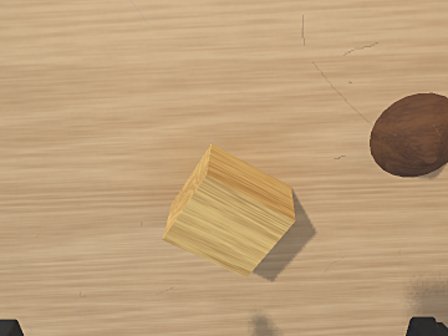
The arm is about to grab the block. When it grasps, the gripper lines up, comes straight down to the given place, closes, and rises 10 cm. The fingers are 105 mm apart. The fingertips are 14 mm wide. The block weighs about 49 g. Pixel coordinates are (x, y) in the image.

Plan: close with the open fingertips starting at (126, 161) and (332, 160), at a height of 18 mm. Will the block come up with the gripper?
No
